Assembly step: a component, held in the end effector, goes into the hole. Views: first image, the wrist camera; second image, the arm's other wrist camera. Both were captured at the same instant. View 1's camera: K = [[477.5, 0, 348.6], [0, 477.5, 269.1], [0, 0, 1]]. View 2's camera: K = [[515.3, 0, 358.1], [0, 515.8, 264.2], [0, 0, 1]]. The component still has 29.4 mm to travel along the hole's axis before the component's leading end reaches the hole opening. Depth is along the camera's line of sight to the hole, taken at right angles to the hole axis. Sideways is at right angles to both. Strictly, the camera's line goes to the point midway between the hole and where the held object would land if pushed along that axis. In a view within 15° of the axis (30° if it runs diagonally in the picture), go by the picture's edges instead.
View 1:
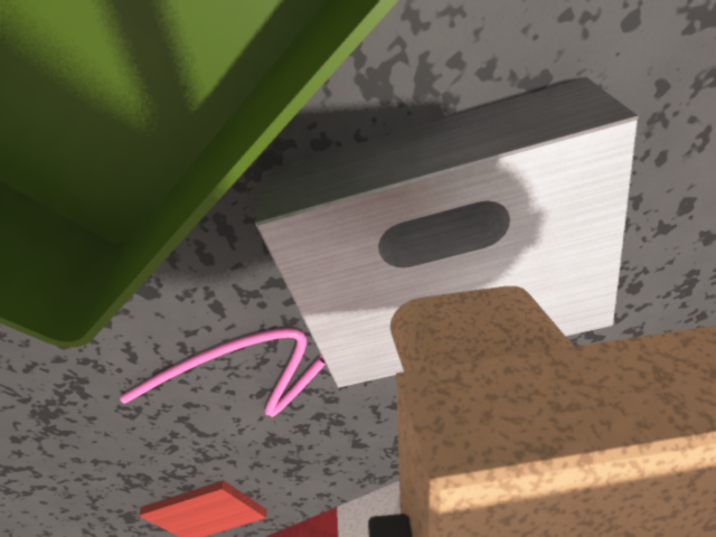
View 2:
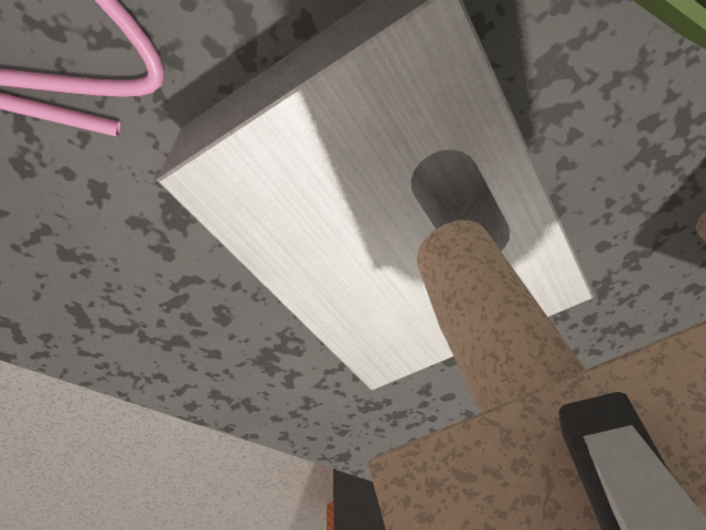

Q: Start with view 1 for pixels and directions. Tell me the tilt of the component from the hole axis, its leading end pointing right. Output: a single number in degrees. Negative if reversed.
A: -7
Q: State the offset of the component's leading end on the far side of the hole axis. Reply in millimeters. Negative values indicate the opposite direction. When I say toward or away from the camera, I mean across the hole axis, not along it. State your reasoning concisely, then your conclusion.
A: View 1: leading end at (462, 317), hole at (443, 235)
View 2: leading end at (462, 284), hole at (462, 210)
Let g be the gap along the axis, d the offset away from view 1's camera, and s the offset to the right in view 1
s ≈ -2.8 mm
In view 1 it looks 22.7 mm out along the axis: 0.63 g + 0.78 d + 0.01 s = 22.7
In view 2 it looks -6.1 mm across the axis (right is positive): -0.97 d + 0.25 s = -6.1
Solving: g = 29.2 mm, d = 5.6 mm
Answer: 5.6
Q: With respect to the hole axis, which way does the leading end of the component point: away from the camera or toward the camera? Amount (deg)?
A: Away, 8°
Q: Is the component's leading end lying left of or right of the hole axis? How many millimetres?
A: Left, 2.8 mm
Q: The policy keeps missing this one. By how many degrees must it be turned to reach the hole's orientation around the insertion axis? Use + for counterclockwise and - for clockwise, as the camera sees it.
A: 13°
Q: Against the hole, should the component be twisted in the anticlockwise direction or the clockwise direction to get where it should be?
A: anticlockwise
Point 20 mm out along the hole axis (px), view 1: (458, 277)
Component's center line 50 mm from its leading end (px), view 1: (553, 475)
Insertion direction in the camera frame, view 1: [-0.07, -0.64, 0.76]
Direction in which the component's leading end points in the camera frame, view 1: [-0.13, -0.49, 0.86]
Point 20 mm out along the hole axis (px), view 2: (478, 255)
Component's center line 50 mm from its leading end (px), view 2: (576, 481)
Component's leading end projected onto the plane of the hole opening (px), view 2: (440, 215)
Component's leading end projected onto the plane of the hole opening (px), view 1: (439, 251)
